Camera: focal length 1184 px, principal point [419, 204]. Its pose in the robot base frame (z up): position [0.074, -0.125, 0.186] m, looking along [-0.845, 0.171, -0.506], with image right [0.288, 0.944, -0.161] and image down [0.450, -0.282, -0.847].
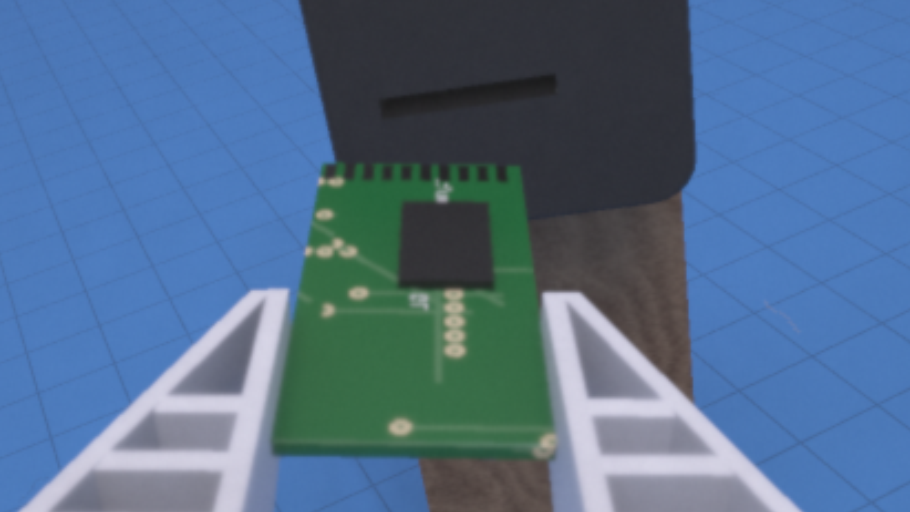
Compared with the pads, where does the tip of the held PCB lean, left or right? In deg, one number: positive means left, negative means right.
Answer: -1
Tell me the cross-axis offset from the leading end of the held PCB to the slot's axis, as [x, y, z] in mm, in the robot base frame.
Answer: [1.6, 5.0, -3.6]
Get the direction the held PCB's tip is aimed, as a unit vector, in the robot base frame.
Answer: [-0.95, 0.30, -0.04]
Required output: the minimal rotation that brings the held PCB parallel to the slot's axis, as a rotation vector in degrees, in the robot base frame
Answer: [1, 2, 0]
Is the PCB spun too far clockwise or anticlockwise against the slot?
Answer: clockwise
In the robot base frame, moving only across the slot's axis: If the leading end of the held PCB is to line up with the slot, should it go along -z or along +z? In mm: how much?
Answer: -z, 4 mm
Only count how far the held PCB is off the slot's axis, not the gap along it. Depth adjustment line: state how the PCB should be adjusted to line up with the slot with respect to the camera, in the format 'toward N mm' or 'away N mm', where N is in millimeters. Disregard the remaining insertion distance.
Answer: away 3 mm
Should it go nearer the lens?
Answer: No
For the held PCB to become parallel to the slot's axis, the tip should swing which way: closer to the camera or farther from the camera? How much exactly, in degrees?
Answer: Closer, 2°
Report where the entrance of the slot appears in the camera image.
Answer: [467, 96]
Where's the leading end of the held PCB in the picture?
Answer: [420, 170]
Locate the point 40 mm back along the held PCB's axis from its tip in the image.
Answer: [414, 405]
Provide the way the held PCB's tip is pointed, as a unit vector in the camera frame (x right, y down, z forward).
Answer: [0.01, -0.48, 0.88]
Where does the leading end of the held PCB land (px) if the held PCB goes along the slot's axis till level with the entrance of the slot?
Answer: [422, 76]
